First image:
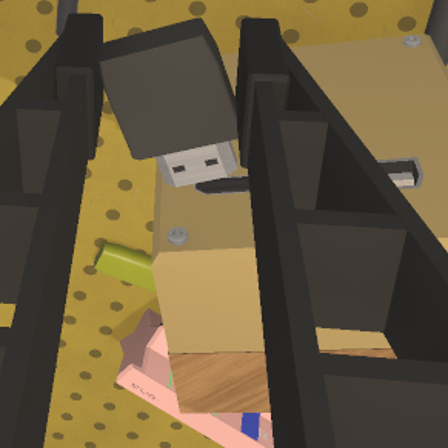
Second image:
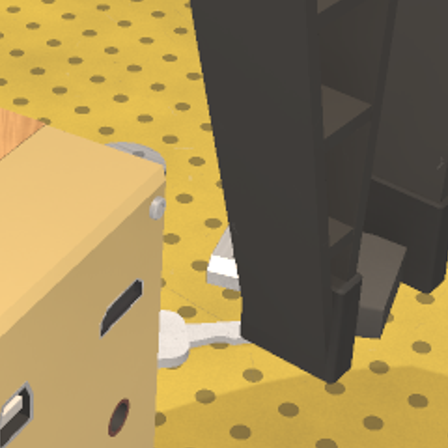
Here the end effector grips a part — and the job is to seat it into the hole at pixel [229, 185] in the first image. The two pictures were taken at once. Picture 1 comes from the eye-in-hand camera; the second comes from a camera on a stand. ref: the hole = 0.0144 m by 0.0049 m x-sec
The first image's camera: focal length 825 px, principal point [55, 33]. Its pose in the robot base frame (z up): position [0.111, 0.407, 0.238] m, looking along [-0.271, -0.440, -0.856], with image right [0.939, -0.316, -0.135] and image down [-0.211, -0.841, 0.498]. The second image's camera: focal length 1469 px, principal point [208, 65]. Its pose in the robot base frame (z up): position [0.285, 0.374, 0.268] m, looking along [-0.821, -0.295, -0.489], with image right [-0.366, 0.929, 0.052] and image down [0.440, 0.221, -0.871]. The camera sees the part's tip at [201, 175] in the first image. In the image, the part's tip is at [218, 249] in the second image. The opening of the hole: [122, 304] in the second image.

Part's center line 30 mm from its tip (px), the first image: [152, 45]
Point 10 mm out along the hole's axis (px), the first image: [224, 148]
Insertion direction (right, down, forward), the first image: [0.20, 0.86, 0.47]
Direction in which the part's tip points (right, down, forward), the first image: [0.36, 0.83, 0.42]
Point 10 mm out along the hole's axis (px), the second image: [169, 323]
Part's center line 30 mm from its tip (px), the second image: [386, 290]
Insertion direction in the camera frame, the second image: [-0.88, -0.27, 0.39]
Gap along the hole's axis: 17 mm
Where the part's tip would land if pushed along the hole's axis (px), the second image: [136, 219]
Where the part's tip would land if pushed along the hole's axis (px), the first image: [211, 240]

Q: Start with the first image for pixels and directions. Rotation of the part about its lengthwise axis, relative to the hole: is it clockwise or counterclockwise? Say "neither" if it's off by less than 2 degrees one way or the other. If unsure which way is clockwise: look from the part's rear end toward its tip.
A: neither

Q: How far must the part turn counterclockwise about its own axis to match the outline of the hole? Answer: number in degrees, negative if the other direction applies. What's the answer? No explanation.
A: 0

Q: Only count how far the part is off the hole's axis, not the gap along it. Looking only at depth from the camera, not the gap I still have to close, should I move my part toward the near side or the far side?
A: Toward the far side.

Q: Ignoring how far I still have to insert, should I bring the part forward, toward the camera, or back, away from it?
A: I should bring it back.

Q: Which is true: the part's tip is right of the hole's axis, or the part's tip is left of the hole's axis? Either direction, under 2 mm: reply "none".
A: Left

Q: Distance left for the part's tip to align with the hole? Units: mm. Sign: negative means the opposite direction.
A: -5

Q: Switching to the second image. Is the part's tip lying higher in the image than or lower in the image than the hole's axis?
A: Higher

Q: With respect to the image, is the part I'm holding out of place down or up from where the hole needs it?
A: up
